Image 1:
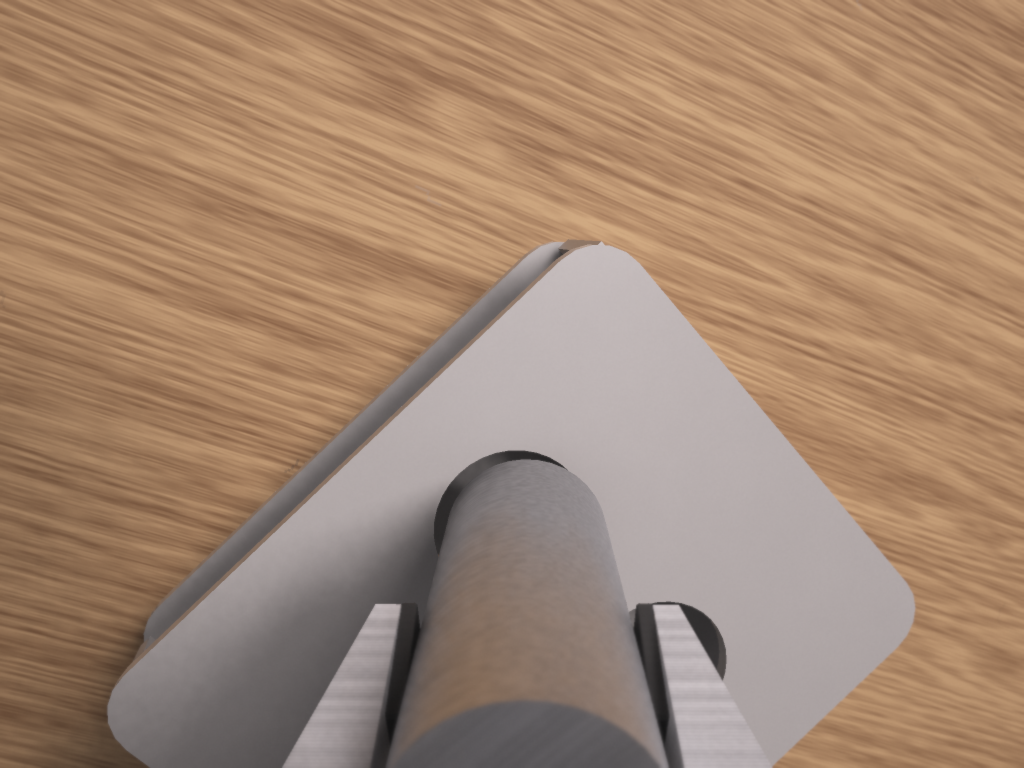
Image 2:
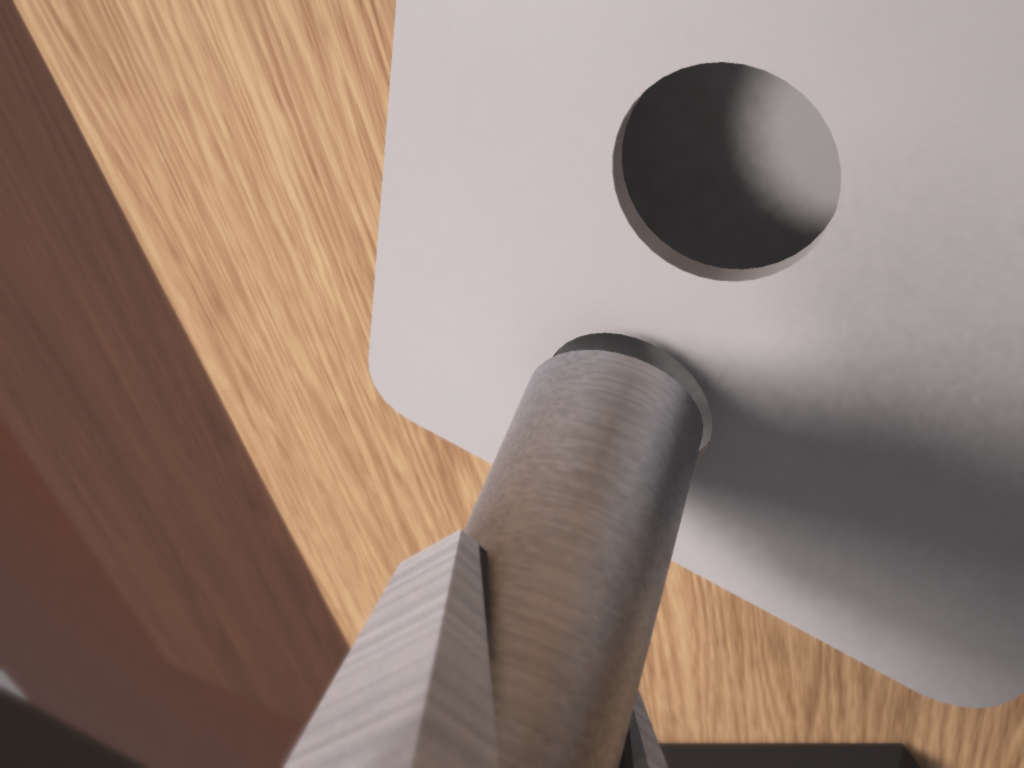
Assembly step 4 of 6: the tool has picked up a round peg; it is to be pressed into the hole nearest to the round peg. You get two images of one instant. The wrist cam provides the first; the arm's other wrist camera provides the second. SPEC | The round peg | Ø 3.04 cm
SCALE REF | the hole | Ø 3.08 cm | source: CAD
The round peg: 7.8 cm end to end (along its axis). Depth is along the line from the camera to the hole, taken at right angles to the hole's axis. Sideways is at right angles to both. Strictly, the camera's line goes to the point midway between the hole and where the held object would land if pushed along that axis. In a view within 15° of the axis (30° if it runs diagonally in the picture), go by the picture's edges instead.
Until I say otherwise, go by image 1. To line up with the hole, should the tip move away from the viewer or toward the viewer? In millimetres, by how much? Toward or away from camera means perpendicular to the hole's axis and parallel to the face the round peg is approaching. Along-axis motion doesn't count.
toward, 1 mm
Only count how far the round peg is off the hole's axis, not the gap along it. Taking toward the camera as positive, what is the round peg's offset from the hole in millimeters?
-1 mm
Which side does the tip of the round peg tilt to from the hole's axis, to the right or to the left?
right
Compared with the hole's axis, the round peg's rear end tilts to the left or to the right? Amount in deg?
left, 11°
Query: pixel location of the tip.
(526, 536)
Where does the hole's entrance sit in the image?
(512, 526)
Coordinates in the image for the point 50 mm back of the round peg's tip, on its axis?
(526, 681)
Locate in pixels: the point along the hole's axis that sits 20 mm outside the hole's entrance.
(535, 567)
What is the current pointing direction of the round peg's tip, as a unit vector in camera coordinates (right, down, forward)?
[0.02, -0.22, 0.97]
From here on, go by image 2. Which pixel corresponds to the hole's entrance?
(624, 407)
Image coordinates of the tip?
(612, 414)
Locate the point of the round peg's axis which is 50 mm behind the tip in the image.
(516, 694)
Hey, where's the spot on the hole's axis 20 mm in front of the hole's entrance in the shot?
(578, 483)
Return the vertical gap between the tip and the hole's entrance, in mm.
4 mm
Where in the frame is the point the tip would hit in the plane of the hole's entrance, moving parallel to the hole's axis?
(621, 399)
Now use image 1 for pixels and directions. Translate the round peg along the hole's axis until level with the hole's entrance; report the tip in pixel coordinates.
(521, 528)
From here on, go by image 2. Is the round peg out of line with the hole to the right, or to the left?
left
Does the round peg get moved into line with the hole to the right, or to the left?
right
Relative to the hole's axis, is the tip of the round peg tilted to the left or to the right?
left
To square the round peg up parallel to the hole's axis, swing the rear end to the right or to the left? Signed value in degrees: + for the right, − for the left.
-10
